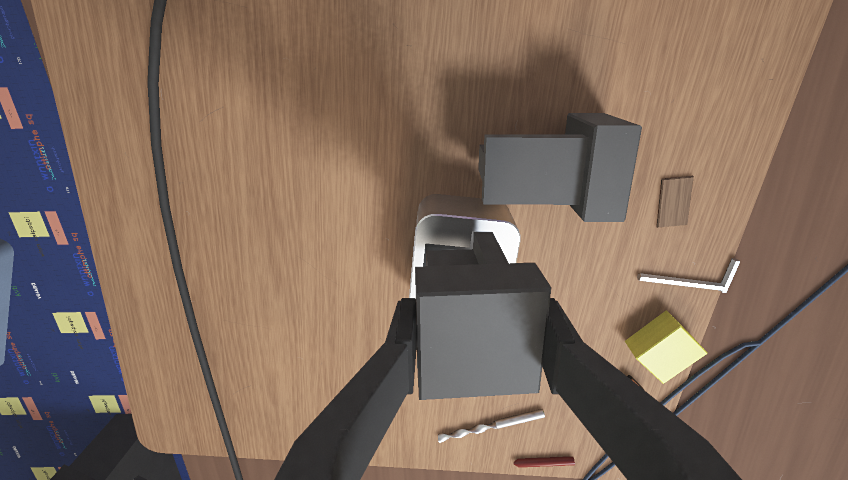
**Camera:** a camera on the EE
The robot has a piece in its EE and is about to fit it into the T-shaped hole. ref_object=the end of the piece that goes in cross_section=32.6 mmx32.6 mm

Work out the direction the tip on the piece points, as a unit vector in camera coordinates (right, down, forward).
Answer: [-0.08, -0.38, 0.92]
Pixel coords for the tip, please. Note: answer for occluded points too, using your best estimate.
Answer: [458, 262]
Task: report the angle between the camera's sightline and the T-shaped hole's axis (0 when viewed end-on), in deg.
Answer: 26°
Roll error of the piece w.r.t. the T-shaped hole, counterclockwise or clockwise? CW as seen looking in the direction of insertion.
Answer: Counterclockwise
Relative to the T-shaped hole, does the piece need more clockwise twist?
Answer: Yes.
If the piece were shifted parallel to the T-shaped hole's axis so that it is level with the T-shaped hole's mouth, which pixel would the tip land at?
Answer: [457, 252]
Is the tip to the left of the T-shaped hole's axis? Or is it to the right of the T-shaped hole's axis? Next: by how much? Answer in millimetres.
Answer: Right, 1.0 mm
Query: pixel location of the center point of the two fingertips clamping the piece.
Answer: [476, 322]
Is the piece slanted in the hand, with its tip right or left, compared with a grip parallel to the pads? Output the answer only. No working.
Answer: Left
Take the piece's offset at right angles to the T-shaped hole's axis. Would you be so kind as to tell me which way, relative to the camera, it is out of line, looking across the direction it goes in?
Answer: Toward the camera
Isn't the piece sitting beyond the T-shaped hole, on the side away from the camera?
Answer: No
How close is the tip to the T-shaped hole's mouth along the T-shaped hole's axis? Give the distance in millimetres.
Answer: 12.2 mm
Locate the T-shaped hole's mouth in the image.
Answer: [456, 260]
